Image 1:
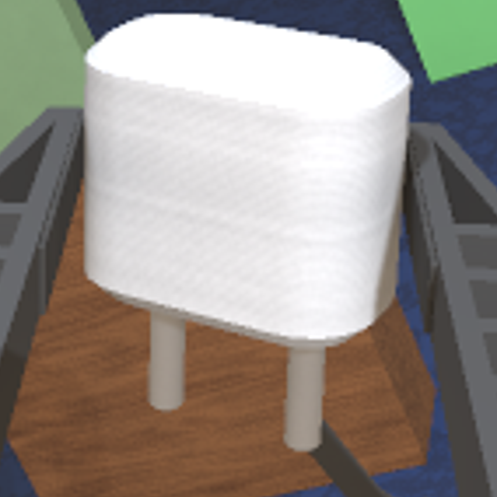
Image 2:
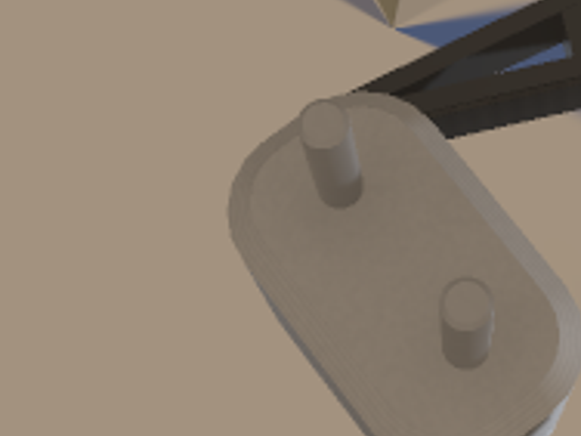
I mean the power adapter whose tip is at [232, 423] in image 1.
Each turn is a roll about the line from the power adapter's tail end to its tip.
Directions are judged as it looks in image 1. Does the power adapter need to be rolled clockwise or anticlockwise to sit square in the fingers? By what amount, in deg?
anticlockwise, 25 degrees
